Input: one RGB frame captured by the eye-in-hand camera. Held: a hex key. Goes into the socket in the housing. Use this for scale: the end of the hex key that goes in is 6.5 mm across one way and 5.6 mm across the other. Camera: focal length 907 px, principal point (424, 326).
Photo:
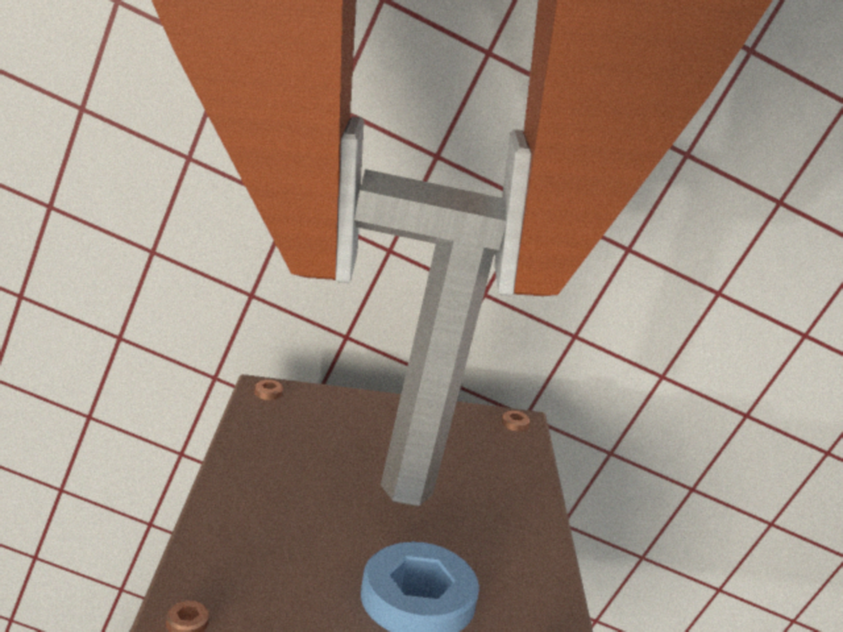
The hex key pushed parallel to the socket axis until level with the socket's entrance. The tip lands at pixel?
(403, 507)
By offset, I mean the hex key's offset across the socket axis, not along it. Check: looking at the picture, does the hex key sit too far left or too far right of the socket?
Too far left
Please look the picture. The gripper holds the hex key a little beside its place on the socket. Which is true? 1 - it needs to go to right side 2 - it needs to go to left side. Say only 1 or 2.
1
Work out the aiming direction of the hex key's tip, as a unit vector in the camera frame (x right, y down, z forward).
[-0.21, 0.90, 0.38]
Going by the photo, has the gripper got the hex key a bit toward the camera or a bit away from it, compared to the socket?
A bit away from the camera, 12 mm.
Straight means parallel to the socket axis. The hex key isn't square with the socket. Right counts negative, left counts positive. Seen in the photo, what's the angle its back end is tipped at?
-4°
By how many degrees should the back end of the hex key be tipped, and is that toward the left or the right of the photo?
4°, toward the left.
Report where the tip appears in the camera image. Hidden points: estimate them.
(406, 492)
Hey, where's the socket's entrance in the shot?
(421, 576)
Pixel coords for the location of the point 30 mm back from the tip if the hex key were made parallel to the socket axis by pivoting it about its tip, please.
(441, 264)
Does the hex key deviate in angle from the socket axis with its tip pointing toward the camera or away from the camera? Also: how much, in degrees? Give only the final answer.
toward, 2 deg
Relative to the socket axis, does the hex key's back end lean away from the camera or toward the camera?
away
